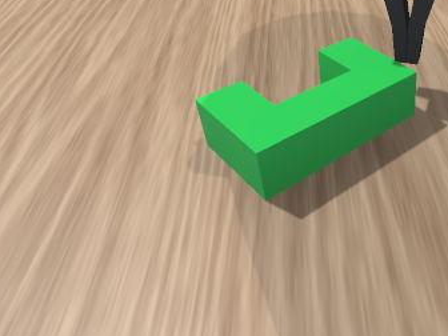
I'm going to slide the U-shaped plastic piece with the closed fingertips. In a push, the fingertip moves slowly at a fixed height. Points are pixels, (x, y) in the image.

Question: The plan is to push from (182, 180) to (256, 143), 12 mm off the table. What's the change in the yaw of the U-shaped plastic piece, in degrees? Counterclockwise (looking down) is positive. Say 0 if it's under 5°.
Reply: 0

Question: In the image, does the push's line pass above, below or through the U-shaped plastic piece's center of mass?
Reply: Through it

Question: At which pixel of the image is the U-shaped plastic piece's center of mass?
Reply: (319, 111)

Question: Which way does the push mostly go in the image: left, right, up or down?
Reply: right
